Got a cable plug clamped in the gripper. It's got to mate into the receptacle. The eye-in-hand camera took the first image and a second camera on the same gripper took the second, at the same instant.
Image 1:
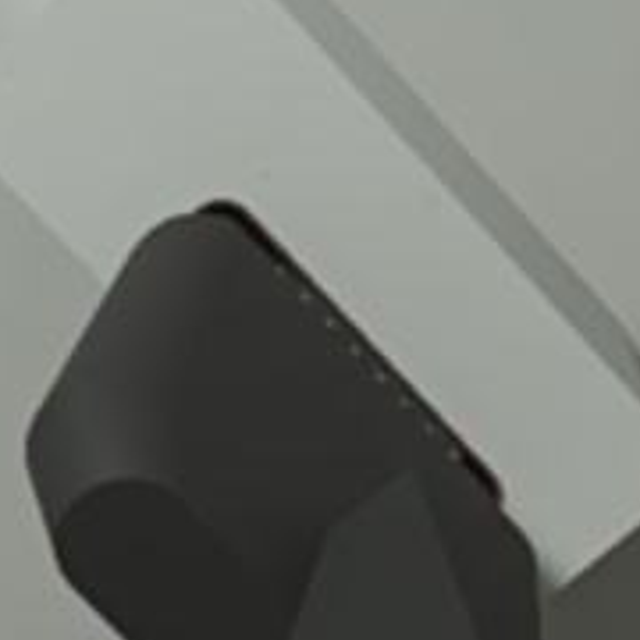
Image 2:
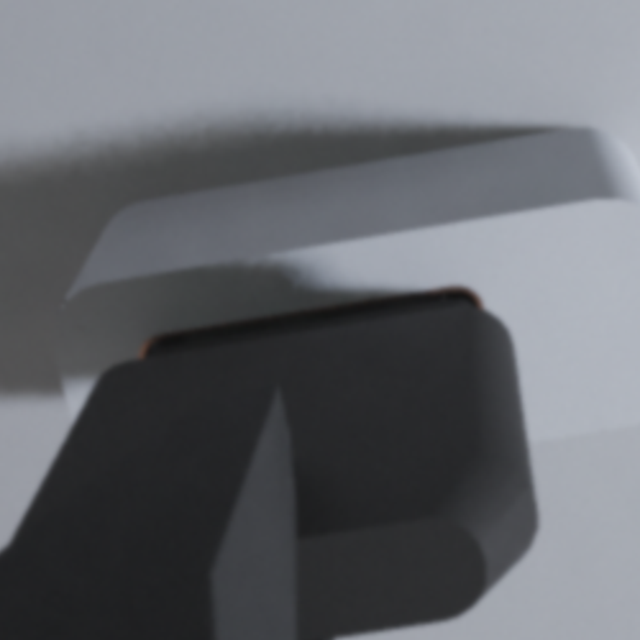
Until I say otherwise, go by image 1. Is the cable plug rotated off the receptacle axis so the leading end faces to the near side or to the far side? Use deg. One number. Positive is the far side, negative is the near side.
-2.3

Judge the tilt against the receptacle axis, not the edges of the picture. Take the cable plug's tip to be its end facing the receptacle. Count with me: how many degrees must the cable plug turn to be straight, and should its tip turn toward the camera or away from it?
2.3 degrees, away from the camera.

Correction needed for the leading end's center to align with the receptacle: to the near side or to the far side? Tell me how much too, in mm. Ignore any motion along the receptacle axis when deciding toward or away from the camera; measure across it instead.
0.0 mm

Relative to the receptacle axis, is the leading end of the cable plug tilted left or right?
Right

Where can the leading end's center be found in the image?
[345, 377]

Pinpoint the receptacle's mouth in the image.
[346, 369]

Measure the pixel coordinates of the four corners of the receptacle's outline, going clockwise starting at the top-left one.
[178, 237], [226, 195], [508, 496], [460, 535]

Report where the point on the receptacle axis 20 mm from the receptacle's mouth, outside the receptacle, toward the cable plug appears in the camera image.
[335, 481]

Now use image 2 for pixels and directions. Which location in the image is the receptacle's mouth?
[311, 336]

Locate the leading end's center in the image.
[310, 344]

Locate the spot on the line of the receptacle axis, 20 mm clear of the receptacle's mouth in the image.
[293, 446]

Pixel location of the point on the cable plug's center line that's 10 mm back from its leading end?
[300, 390]

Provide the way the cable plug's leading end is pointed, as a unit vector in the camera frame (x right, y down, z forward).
[0.00, -0.23, 0.97]

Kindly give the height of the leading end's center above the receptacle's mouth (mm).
1.6 mm

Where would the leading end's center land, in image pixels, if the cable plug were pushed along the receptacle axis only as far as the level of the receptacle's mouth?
[311, 336]

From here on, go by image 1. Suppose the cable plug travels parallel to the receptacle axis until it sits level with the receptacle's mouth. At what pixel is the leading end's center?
[345, 369]

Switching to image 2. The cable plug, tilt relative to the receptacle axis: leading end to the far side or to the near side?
Far side

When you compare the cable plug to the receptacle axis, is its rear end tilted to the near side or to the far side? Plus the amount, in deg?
Near side, 3.1 deg
